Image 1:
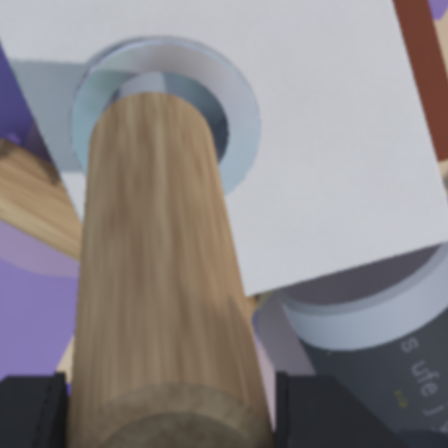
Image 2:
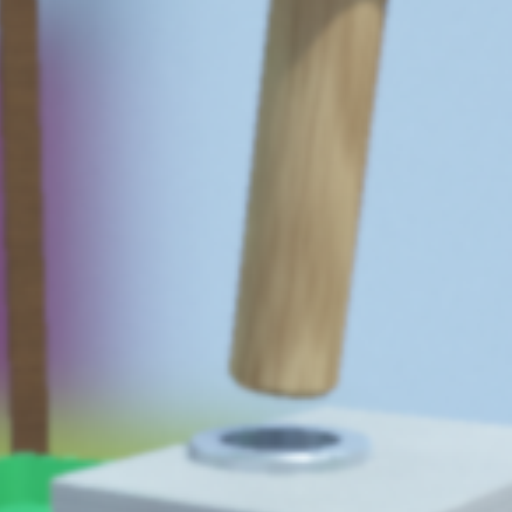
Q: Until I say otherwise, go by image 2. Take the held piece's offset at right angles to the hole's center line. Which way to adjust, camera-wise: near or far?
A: Near.
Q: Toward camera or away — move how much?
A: 2.2 mm toward the camera.
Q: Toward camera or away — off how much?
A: 2.2 mm away from the camera.
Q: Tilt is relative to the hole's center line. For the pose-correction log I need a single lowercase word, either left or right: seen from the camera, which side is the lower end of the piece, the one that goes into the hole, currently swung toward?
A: left
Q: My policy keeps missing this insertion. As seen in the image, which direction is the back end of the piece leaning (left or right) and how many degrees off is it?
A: Right, 6.7 degrees
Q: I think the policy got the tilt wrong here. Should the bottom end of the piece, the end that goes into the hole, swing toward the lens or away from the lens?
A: toward
